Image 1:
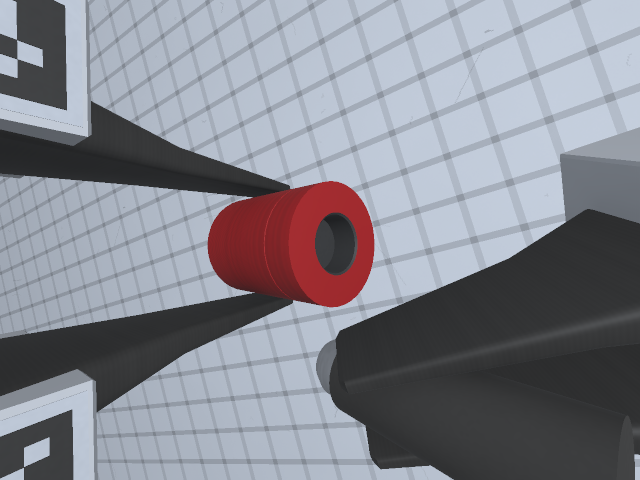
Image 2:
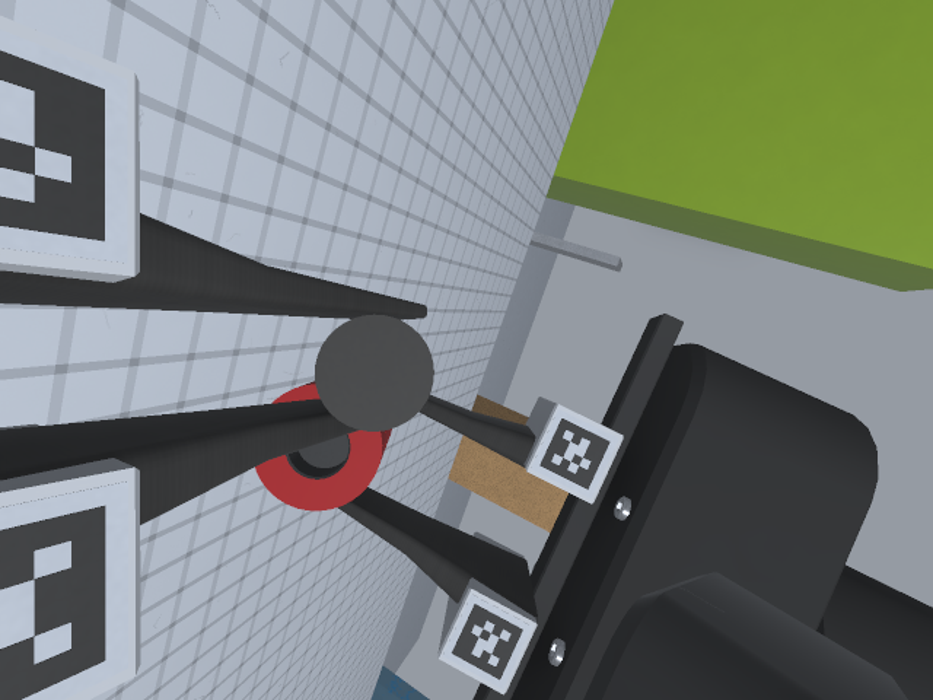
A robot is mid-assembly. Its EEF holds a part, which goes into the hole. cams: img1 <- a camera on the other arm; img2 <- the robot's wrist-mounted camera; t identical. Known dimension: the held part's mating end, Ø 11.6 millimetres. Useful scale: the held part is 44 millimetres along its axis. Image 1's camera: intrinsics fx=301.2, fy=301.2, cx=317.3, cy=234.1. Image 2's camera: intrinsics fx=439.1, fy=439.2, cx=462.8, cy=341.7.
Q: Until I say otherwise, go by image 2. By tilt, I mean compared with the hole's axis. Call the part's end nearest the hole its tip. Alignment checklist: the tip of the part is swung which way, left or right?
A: left

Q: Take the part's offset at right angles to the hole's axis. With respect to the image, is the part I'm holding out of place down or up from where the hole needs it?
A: up

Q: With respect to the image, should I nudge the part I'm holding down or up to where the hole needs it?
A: down

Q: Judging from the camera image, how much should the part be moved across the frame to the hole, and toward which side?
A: 14.1 mm toward the left

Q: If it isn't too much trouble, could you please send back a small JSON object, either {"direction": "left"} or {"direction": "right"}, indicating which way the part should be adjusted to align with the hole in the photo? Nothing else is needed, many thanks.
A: {"direction": "left"}

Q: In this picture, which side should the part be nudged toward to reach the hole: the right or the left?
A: It should be nudged toward the left.

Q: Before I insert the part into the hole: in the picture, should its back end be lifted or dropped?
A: Lifted
